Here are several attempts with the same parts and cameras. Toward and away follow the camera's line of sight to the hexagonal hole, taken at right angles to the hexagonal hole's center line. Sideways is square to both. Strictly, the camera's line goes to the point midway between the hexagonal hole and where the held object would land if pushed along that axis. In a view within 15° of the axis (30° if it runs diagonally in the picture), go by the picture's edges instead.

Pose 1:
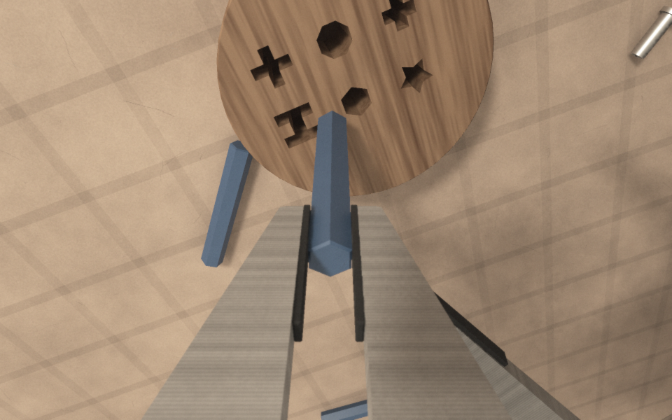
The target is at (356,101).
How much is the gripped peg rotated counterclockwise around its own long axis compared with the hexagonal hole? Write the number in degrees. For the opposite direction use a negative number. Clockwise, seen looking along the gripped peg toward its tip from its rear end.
-20
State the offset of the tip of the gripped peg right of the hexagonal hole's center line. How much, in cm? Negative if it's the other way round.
-1.11
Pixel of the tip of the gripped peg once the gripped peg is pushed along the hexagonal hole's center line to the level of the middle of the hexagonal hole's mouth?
(328,115)

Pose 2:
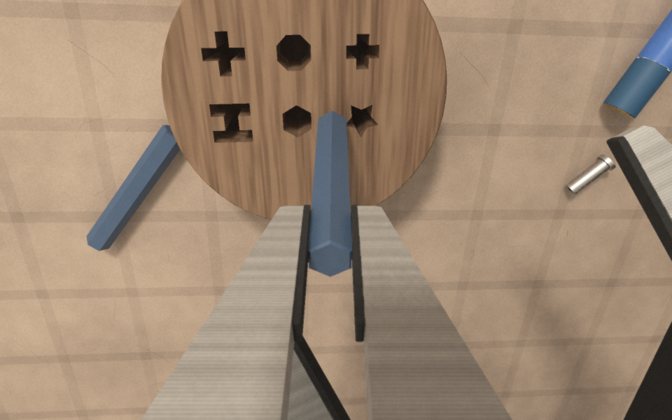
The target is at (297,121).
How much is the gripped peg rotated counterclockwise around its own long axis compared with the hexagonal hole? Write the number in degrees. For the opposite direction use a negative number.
0
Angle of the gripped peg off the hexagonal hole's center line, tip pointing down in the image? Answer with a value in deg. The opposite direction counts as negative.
-10
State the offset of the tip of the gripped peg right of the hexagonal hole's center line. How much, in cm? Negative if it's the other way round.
1.19
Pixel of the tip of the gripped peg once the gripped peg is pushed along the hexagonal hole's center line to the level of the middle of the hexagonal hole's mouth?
(331,121)
